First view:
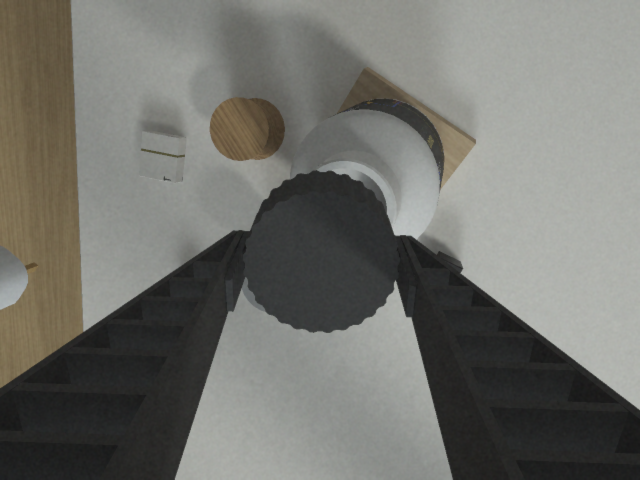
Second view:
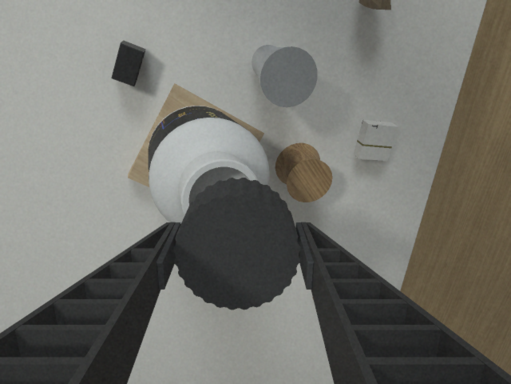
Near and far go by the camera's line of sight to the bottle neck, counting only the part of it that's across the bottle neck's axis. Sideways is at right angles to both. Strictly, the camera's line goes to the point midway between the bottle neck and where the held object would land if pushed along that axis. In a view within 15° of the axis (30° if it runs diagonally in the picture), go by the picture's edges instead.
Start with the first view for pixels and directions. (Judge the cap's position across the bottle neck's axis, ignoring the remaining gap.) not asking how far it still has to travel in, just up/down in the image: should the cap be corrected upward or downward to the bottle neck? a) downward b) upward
a
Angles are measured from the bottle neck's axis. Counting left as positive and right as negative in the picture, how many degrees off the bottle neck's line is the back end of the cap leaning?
-14.4°
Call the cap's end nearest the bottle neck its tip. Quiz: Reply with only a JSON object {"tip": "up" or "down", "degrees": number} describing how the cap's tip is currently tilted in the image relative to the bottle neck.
{"tip": "up", "degrees": 1.8}
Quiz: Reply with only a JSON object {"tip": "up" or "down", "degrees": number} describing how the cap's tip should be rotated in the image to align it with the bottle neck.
{"tip": "down", "degrees": 1.8}
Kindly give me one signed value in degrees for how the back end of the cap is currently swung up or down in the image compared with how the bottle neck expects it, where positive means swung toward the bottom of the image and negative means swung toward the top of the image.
+1.8°
